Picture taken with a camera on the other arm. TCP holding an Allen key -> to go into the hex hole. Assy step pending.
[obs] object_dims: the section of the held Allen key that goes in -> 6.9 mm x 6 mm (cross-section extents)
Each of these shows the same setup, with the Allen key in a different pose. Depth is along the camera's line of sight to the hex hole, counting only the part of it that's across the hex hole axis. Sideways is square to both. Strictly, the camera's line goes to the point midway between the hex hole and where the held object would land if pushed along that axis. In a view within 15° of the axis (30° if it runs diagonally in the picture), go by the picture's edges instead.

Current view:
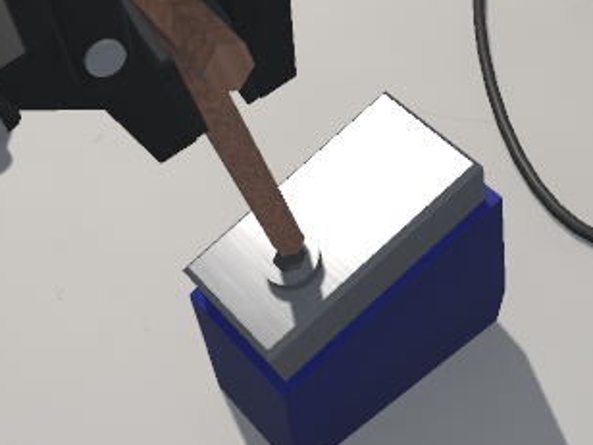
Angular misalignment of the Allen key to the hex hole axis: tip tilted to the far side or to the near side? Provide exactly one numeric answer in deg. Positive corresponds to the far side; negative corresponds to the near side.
-3.7

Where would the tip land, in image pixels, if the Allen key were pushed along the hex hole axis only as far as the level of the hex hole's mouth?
(290, 245)

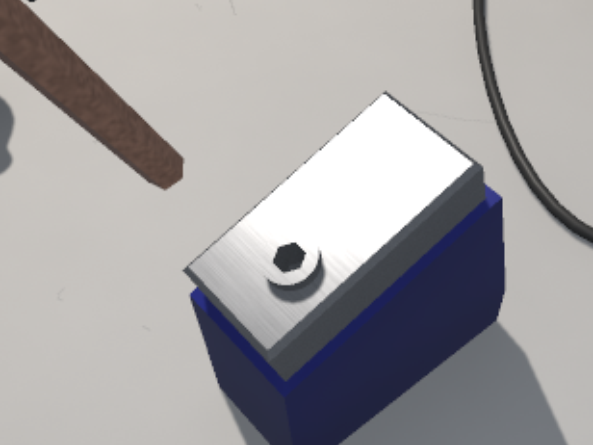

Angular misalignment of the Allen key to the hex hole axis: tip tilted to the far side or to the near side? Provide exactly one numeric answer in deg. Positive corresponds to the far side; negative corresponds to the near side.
+6.3

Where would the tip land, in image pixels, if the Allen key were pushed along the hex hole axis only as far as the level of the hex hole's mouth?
(241, 271)

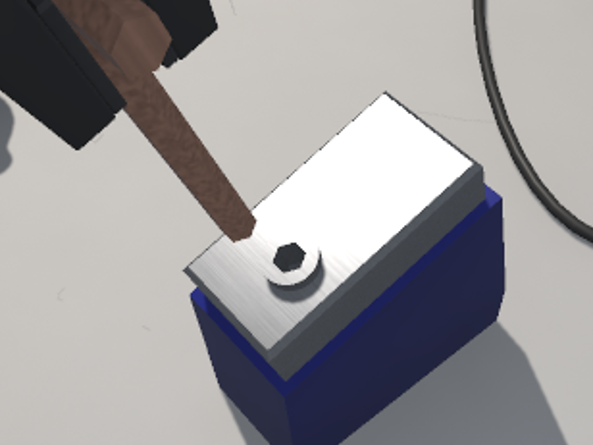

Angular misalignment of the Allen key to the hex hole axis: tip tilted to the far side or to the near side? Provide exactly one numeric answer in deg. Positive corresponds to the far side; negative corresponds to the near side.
+0.1

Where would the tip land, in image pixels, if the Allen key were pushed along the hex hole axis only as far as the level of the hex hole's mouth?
(264, 264)

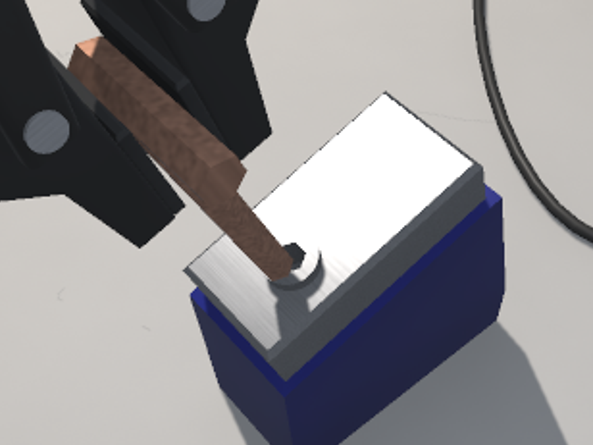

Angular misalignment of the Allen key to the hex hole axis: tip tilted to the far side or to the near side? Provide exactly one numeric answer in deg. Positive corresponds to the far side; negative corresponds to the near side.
+4.1

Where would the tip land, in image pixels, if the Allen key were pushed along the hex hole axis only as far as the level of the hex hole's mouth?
(281, 271)

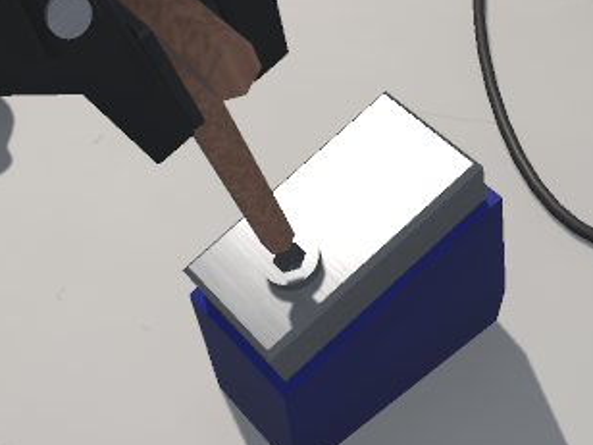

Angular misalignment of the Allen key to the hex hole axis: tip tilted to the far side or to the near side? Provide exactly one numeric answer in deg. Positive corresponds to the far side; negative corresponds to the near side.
0.0

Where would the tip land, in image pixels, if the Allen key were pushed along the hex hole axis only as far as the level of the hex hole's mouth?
(289, 257)
